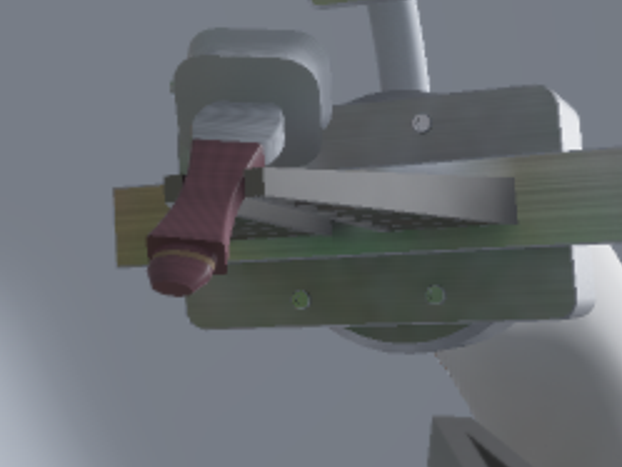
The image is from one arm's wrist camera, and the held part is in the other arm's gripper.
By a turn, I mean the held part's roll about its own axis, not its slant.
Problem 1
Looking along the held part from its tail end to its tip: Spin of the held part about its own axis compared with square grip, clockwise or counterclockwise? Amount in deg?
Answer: counterclockwise, 11 deg

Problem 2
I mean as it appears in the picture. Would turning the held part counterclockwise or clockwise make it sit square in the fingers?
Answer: counterclockwise
